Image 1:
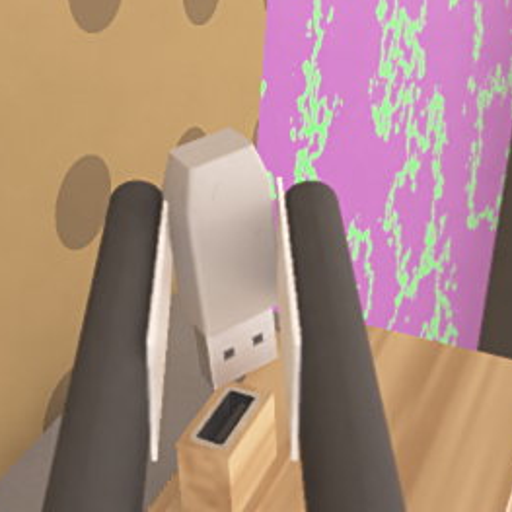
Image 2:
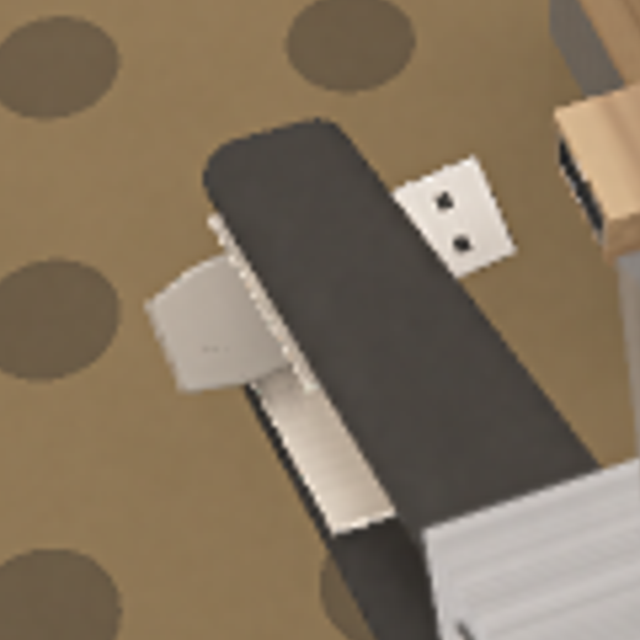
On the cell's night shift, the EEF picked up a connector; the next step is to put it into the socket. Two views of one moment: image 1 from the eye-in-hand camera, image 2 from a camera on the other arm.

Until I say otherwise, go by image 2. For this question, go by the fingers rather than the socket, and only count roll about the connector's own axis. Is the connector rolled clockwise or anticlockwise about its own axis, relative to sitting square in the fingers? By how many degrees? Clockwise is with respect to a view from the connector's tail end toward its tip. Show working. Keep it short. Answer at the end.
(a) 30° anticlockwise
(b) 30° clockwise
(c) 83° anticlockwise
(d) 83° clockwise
Across its tip, its midline runs from [472, 157] to [513, 253]
Square in the fingers, that would run from [481, 161] to [504, 248]
So it's rolled about 30° anticlockwise
So: a

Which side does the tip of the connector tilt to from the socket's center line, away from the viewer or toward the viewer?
Away

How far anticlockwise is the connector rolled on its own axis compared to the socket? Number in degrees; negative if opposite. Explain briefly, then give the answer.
Across its tip, its midline runs from [472, 157] to [513, 253]
Matched to the socket, that would run from [469, 167] to [517, 243]
So it's rolled about 33° clockwise
So: -33

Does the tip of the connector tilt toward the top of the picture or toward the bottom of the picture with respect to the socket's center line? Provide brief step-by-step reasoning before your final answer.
Tip at [492, 205]
30 mm back along its center line: [252, 310]
If it were straight, that would be at [243, 289]
The difference has a component of 23.0 px toward the bottom of the picture
At about 9.0 px/mm, that's 23.0 / 9.0 = 2.6 mm
Its tail end leans asin(2.6 / 30) = 5° that way, so its tip points toward the top of the picture
So: Up

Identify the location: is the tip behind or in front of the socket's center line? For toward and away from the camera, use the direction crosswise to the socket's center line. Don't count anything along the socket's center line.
In front

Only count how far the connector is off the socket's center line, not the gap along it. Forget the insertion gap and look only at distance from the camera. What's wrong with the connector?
Too close to the camera.
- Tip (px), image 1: [239, 366]
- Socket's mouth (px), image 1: [226, 416]
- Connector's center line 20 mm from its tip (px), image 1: [226, 263]
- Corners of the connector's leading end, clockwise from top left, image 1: [200, 374], [263, 342], [278, 358], [214, 391]
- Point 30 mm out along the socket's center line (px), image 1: [215, 258]
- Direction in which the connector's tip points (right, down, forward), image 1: [0.11, 0.91, 0.39]
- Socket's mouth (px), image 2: [580, 188]
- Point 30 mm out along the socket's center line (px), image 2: [339, 270]
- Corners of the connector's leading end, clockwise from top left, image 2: [467, 159], [476, 155], [518, 251], [508, 254]
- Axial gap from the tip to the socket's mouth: 11.3 mm
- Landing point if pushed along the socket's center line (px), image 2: [582, 174]
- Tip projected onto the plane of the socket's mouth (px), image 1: [243, 424]
